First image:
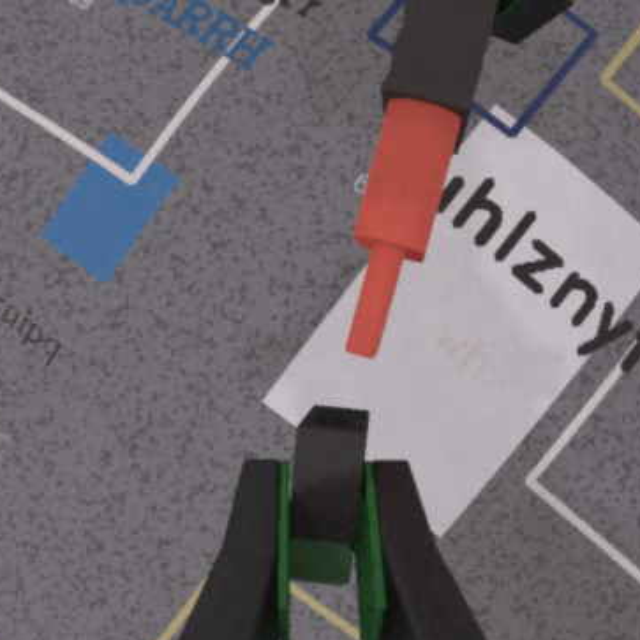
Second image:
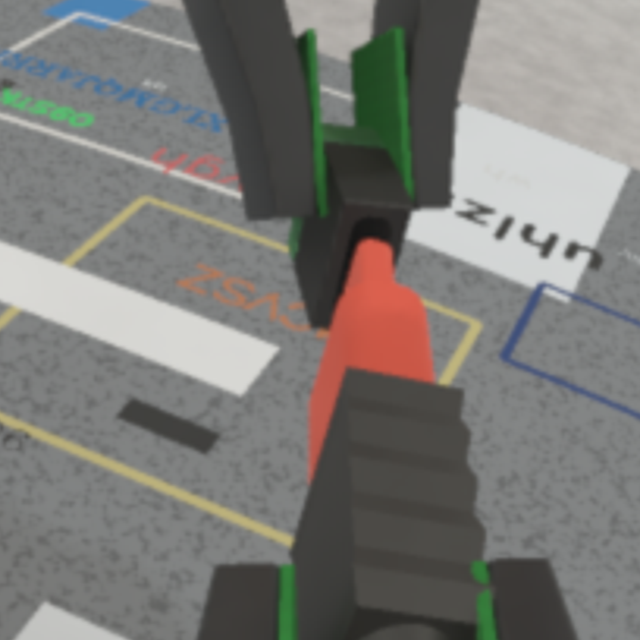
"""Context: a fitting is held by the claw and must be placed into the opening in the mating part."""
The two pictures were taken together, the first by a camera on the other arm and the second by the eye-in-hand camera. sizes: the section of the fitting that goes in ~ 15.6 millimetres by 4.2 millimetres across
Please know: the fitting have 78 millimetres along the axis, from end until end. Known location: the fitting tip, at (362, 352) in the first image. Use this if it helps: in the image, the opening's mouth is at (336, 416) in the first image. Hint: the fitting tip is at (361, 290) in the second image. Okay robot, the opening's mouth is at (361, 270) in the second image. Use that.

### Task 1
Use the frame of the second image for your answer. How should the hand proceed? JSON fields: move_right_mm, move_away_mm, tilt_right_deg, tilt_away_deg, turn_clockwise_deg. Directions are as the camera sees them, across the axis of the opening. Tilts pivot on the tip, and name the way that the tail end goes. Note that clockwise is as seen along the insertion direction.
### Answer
{"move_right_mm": 0.9, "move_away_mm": 4.6, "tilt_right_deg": 8, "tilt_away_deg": 5, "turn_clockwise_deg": -2}
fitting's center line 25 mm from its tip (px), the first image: (406, 189)
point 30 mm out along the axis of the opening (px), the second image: (411, 413)
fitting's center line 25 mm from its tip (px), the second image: (368, 413)
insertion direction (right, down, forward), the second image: [-0.19, -0.74, 0.64]
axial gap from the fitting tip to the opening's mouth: 10.5 mm
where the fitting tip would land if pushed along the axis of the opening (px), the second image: (346, 246)
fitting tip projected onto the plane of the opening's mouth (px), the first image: (354, 422)
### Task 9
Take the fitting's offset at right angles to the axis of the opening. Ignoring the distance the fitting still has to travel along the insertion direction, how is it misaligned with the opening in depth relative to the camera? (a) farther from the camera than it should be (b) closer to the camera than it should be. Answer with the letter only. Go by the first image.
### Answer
b
